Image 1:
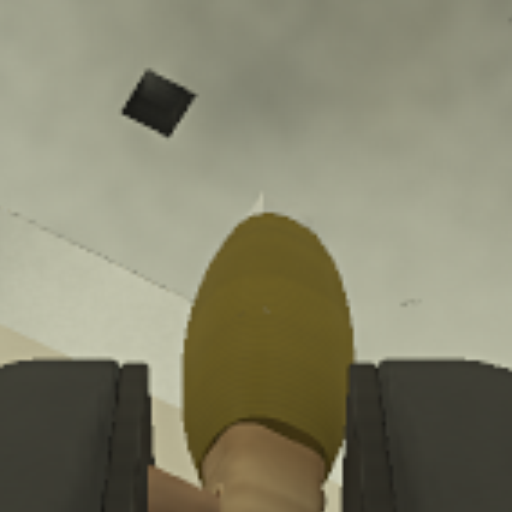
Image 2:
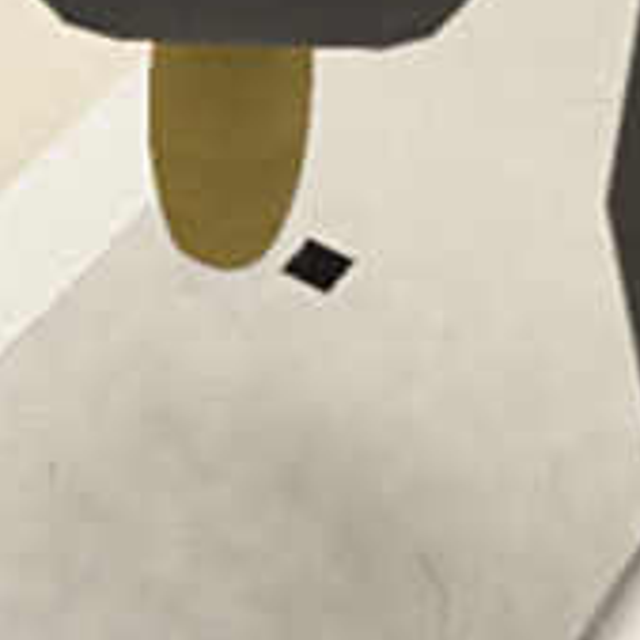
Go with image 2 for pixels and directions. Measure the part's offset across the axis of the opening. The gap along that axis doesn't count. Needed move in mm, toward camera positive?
-9.8 mm
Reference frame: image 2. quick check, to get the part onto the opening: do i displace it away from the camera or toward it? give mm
away from the camera, 9.8 mm
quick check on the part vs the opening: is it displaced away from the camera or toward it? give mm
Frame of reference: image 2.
toward the camera, 9.8 mm
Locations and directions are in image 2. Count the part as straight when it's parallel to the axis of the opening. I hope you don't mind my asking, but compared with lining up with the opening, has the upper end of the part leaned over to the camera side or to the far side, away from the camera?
Far side
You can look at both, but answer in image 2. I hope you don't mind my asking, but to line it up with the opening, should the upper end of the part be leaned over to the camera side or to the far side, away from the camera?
Camera side
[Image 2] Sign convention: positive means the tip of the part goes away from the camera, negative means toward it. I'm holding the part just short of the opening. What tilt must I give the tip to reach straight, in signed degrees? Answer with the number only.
2
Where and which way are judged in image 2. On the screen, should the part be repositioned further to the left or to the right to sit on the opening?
It should be repositioned further to the right.
